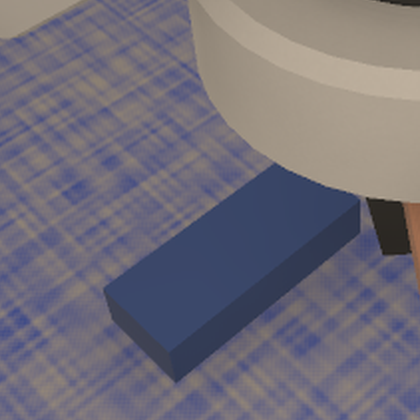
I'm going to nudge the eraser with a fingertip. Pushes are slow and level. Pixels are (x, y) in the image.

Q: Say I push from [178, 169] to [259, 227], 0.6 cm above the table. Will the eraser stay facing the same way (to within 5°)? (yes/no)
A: no
